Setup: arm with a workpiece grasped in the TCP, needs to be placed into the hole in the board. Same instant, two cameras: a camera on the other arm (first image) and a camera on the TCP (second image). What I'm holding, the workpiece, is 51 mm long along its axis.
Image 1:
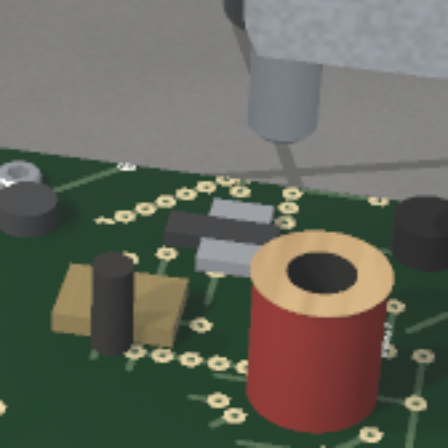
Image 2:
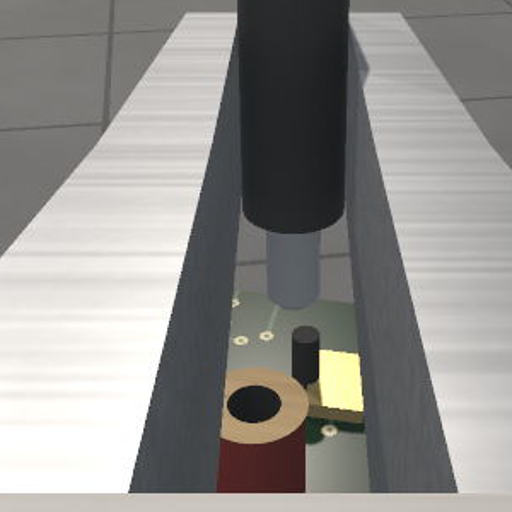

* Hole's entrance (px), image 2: (254, 404)
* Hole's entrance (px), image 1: (321, 273)
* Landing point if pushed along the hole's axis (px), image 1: (273, 241)
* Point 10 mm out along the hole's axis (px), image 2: (252, 326)
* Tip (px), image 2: (293, 298)
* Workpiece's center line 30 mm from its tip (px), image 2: (293, 26)
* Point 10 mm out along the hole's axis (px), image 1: (331, 168)
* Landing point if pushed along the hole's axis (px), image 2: (293, 380)
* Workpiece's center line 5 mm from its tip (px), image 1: (285, 76)
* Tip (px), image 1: (281, 130)
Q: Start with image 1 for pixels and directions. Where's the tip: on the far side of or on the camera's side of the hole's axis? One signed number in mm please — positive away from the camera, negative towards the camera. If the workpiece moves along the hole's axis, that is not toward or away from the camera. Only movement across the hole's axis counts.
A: 3.7
